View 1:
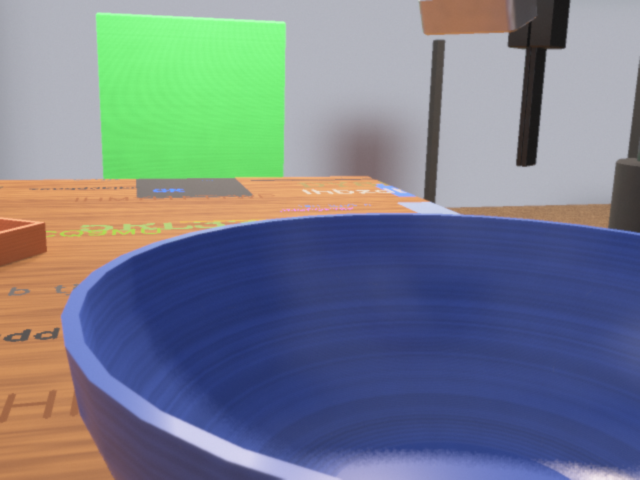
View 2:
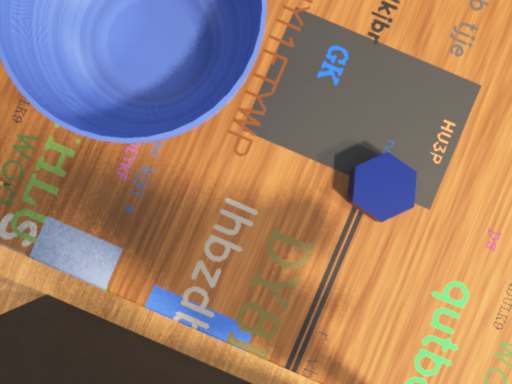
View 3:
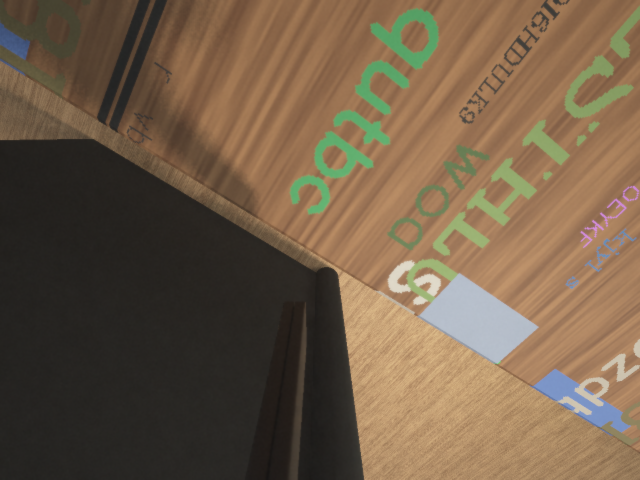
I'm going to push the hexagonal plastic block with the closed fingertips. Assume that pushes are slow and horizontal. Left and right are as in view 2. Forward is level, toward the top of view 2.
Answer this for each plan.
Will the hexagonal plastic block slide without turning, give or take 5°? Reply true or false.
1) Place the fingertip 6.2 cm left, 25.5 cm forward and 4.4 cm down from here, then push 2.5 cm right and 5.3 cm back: true
